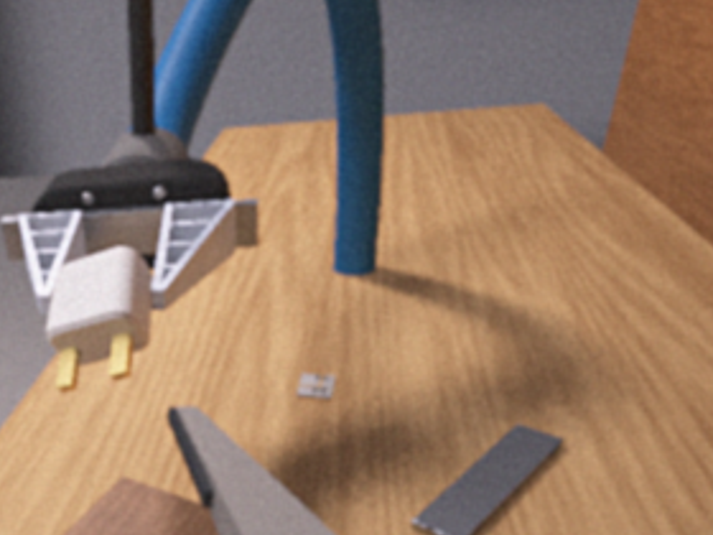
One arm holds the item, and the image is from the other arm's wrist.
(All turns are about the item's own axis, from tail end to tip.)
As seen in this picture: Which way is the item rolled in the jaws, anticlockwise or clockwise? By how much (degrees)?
anticlockwise, 19°

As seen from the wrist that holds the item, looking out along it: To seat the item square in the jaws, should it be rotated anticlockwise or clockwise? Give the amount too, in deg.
anticlockwise, 19°

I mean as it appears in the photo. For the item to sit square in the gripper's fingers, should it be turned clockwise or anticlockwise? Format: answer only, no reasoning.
clockwise

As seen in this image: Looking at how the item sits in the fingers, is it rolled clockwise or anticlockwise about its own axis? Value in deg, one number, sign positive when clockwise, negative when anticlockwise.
-19
